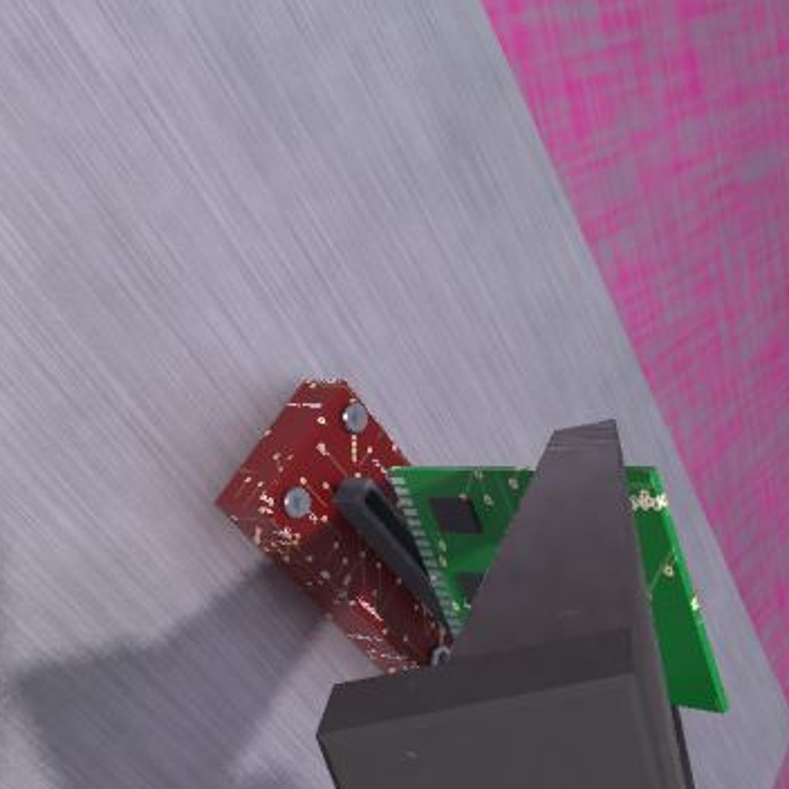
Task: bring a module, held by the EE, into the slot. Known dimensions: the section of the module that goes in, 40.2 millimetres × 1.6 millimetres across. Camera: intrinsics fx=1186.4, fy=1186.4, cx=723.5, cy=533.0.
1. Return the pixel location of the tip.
(430, 571)
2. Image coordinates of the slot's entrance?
(421, 557)
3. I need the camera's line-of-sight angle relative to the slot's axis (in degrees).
48°
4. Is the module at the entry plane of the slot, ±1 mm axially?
no
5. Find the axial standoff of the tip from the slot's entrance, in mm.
33 mm
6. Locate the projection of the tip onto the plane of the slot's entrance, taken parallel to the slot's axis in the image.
(300, 557)
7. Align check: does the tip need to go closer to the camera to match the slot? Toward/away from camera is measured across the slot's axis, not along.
no
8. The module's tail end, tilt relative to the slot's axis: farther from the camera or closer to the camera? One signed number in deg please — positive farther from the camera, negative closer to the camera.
-11
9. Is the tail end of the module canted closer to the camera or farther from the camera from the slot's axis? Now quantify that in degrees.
closer, 11°
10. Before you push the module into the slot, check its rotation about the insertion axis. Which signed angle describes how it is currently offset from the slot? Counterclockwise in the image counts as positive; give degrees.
-24°
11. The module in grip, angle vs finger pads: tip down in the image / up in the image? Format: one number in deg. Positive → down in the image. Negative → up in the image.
6
